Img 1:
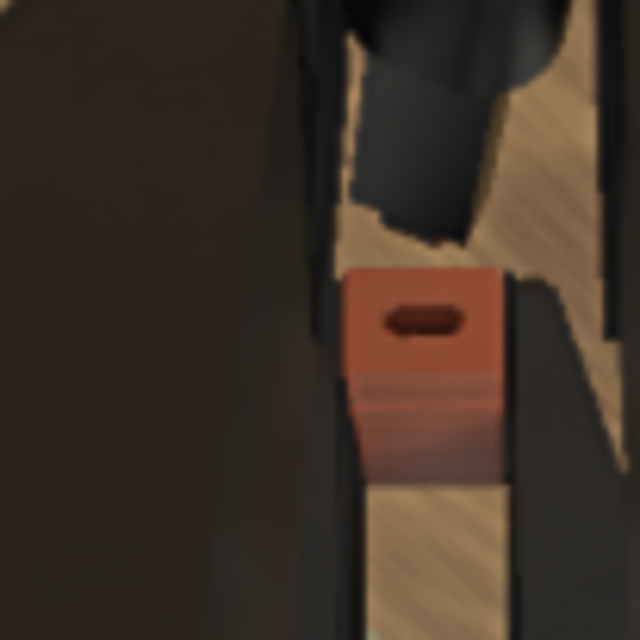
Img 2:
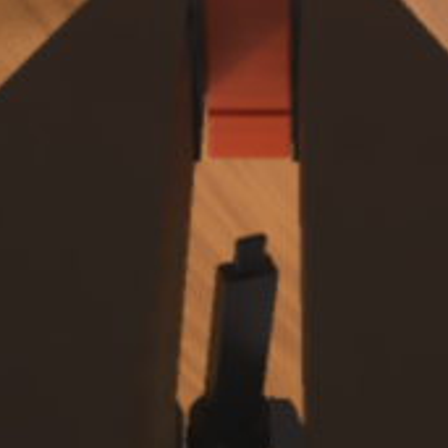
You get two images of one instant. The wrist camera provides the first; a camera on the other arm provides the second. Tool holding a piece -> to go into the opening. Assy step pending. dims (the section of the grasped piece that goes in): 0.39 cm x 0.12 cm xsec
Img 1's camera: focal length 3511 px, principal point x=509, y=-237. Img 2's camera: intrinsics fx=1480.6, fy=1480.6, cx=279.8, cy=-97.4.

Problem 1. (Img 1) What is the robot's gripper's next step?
Tilt the piece's tail end 6° to the left, pivoting on its tip. Turn it 23° anticlockwise, as seen from its tail end. Then push it straight in.
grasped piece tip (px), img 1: x=413, y=229
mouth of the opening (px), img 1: x=423, y=318
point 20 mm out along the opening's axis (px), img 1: x=409, y=192
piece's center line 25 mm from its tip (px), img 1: x=444, y=39
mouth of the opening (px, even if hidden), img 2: x=249, y=139
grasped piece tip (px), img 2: x=251, y=238
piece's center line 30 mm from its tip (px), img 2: x=230, y=417
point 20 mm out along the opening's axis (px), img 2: x=251, y=274
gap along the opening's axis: 14.4 mm
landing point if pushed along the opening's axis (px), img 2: x=250, y=139
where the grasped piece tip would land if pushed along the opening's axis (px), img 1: x=422, y=318
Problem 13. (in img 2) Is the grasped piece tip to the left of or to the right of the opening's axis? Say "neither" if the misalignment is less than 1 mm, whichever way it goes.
neither
